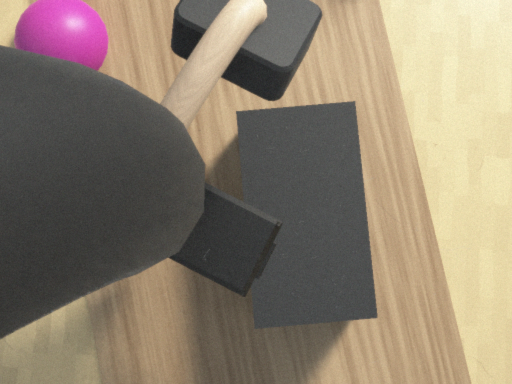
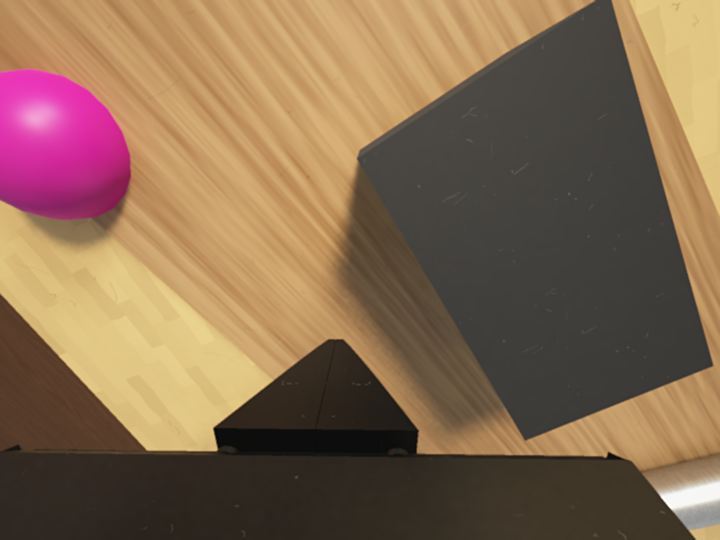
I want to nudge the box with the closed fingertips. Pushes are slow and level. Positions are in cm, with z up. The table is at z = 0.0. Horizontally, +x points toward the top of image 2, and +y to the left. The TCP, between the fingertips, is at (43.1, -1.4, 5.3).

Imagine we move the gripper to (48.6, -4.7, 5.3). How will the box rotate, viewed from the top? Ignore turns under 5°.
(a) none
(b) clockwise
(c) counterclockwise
b

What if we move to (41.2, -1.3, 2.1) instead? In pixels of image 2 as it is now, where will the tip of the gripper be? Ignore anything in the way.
(340, 344)

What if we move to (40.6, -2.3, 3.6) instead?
(361, 373)

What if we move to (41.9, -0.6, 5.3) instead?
(317, 374)

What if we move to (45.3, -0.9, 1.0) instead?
(332, 256)

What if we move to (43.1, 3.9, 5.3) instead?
(197, 347)

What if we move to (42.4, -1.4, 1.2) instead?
(343, 312)

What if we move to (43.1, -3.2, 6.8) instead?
(387, 375)
